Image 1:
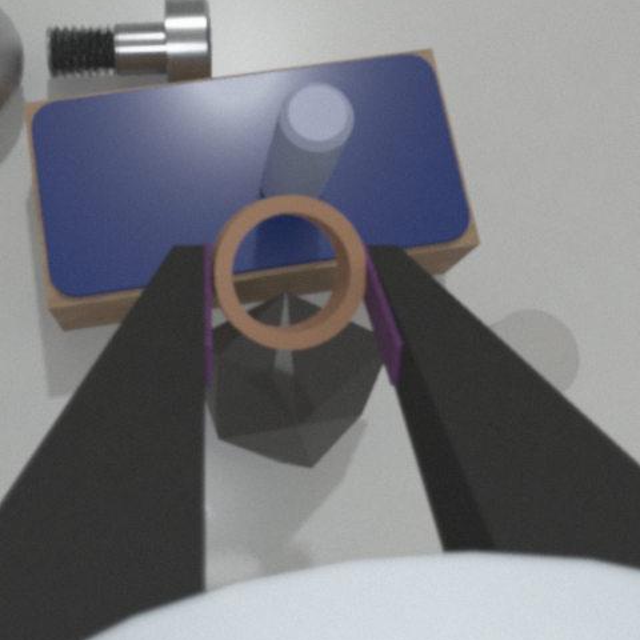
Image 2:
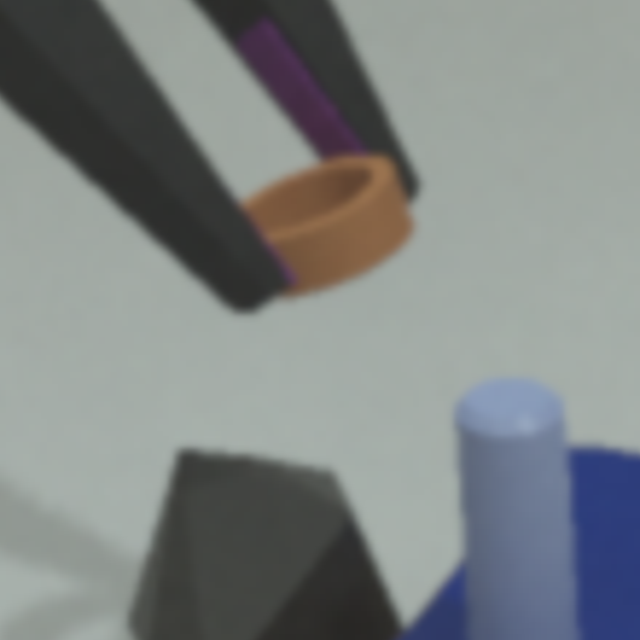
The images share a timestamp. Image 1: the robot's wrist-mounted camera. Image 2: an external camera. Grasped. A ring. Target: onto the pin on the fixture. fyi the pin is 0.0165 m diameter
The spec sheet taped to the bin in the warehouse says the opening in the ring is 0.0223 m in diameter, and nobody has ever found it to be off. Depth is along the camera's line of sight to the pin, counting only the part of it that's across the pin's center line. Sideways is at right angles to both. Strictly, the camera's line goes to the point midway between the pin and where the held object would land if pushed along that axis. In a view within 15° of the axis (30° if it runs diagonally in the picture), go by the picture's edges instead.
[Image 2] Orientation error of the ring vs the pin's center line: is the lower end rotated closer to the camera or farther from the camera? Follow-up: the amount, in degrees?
Closer, 6°
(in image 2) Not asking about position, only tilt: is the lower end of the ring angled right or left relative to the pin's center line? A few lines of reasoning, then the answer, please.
Lower end at (328, 256)
10 mm back along its center line: (305, 199)
If it were straight, that would be at (324, 198)
The difference has a component of 18.5 px left
At about 6.5 px/mm, that's 18.5 / 6.5 = 2.8 mm
Its top leans asin(2.8 / 10) = 16° that way, so its lower end points right
Final answer: Right
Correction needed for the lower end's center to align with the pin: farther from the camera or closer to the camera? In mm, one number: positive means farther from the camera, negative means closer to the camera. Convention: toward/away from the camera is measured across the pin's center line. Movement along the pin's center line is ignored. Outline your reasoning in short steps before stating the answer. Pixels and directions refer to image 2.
Image 2: lower end at (328, 256), pin at (508, 397)
Image 1: lower end at (281, 270), pin at (317, 113)
Let g be the gap along the axis, d the offset away from image 2's camera, and s the offset to the right in image 2
s ≈ -25.6 mm
In image 2 it looks 23.2 mm out along the axis: 0.88 g + 0.48 d + 0.01 s = 23.2
In image 1 it looks -30.7 mm out along the axis: 0.44 g - 0.74 d + 0.52 s = -30.7
Solving: g = 10.4 mm, d = 29.7 mm
Final answer: -29.7
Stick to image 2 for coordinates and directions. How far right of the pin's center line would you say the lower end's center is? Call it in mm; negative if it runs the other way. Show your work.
Lower end at (328, 256), pin at (508, 397)
Gap along the axis ≈ 10.4 mm
Pushed straight on, it lands at (333, 316)
Its miss has a component of 168.8 px left
Scale that way ≈ 6.59 px/mm
Offset = 168.8 / 6.59 = 25.6 mm
Final answer: -25.6
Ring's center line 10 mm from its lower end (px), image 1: (291, 272)
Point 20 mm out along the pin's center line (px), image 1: (333, 70)
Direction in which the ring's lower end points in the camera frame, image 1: [-0.10, -0.04, 0.99]
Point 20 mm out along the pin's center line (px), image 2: (501, 278)
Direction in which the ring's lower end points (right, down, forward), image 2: [0.37, 0.89, 0.26]
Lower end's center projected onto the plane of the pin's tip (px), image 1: (275, 282)
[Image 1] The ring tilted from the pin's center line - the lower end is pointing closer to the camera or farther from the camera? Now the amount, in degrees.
Farther, 14°
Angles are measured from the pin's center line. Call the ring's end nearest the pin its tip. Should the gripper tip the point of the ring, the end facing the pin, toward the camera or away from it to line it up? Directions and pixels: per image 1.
Toward the camera
